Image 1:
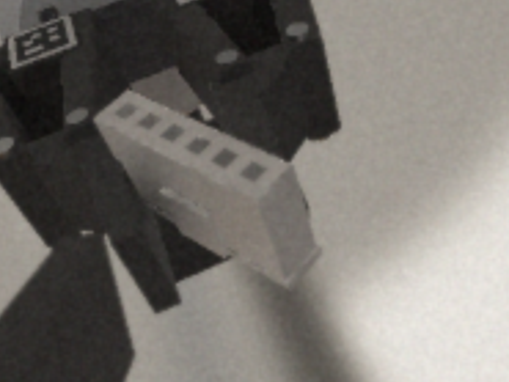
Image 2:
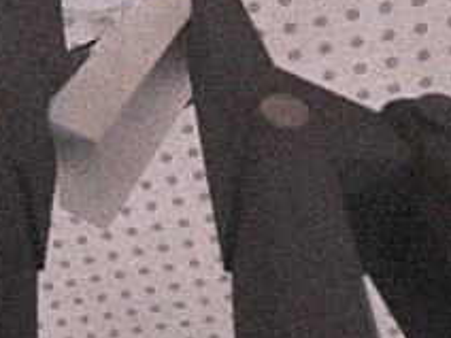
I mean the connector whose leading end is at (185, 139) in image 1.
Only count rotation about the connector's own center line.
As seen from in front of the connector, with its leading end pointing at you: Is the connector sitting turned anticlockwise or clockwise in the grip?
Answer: anticlockwise
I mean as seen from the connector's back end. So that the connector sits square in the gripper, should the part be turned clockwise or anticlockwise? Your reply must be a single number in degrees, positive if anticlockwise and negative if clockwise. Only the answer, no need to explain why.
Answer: 30
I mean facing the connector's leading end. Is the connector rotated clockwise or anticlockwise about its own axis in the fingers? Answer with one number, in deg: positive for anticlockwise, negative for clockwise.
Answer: 30
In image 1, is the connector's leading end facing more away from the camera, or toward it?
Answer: toward
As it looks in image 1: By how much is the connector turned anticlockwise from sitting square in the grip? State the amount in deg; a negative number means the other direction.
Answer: 30
